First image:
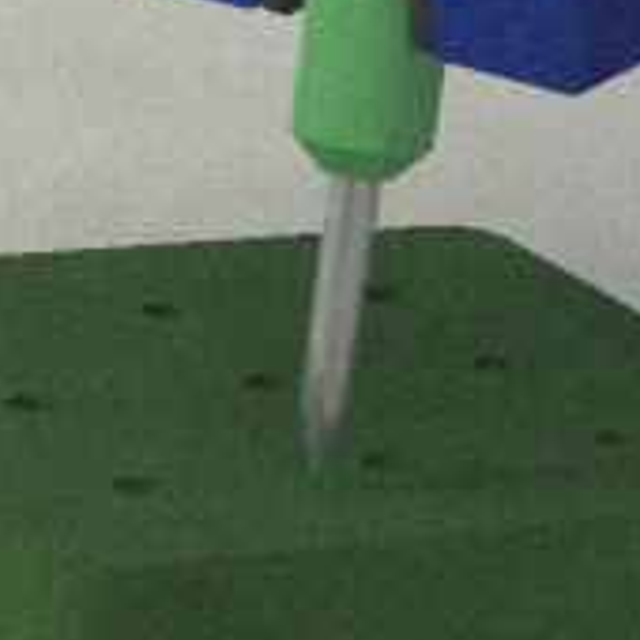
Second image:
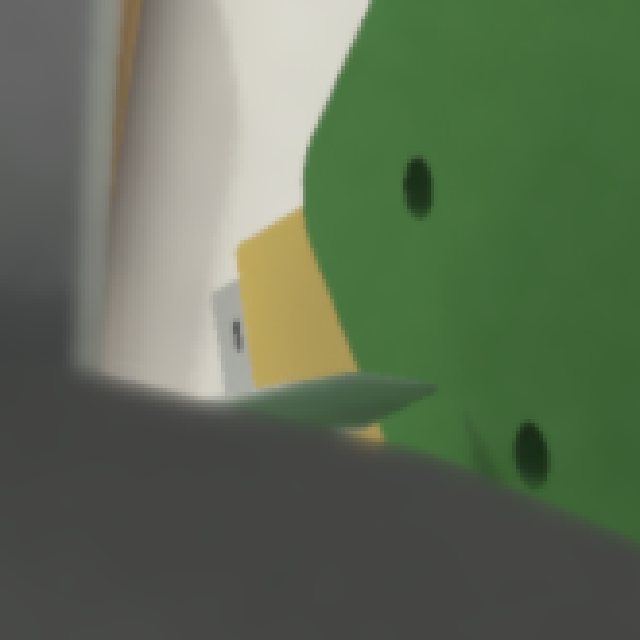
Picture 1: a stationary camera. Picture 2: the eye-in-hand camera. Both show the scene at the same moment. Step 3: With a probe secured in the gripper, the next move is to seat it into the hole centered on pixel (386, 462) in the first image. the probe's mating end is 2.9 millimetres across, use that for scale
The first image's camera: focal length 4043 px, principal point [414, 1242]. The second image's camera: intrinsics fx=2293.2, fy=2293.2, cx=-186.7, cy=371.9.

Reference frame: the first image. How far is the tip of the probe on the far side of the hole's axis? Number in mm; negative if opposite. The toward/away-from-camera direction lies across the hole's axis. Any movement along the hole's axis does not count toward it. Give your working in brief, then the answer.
The first image: leading end at [315, 473], hole at [386, 462]
The second image: leading end at [435, 387], hole at [531, 455]
Let g be the gap along the axis, d the offset away from the first image's camera, and s the offset to the right in the first image
s ≈ -4.2 mm
In the first image it looks -1.0 mm out along the axis: 0.95 g + 0.31 d = -1.0
In the second image it looks 4.1 mm out along the axis: 0.88 g - 0.47 d - 0.02 s = 4.1
Solving: g = 1.1 mm, d = -6.5 mm
Answer: -6.5
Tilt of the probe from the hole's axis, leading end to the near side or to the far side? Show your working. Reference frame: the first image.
If it were straight, the probe would be seen about 72° from end-on
It's seen about 75° from end-on
Its back end leans 75 - 72 = 3° to the far side, so its leading end points to the near side
Answer: near side
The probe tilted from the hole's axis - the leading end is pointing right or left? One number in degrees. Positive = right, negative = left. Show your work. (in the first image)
Leading end at [315, 473]
20 mm back along its center line: [362, 129]
If it were straight, that would be at [334, 130]
The difference has a component of 27.3 px right
At about 17.74 px/mm, that's 27.3 / 17.74 = 1.5 mm
Its back end leans asin(1.5 / 20) = 4° that way, so its leading end points left
Answer: -4
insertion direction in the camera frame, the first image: [-0.07, 0.87, 0.48]
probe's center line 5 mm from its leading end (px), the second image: [344, 403]
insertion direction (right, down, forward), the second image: [0.98, -0.08, 0.19]
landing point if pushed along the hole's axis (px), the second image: [455, 385]
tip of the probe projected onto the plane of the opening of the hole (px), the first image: [314, 492]
